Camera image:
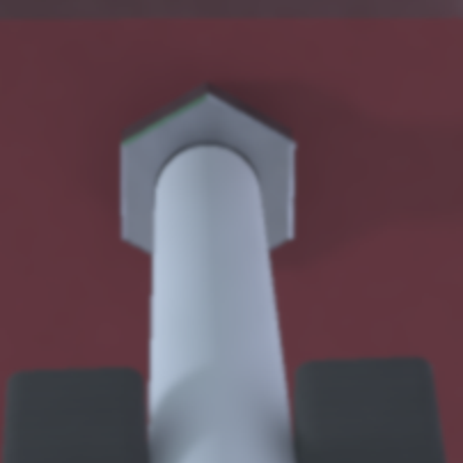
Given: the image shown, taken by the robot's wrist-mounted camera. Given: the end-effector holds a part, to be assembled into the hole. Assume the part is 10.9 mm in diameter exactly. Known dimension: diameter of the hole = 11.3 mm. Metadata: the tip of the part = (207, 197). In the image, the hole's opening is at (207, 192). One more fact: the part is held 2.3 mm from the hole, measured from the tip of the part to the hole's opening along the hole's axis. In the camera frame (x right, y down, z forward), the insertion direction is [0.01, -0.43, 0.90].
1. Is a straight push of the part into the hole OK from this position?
Yes. It's lined up and straight, so guide it straight in.
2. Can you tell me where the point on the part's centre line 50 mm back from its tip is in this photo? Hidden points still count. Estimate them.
(216, 371)
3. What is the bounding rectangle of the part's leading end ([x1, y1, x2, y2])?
[156, 146, 259, 246]
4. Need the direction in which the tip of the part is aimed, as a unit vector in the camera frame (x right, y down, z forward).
[0.01, -0.43, 0.90]
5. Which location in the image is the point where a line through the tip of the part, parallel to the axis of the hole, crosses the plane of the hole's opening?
(207, 191)
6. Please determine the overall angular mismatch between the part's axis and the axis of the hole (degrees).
0.1 deg
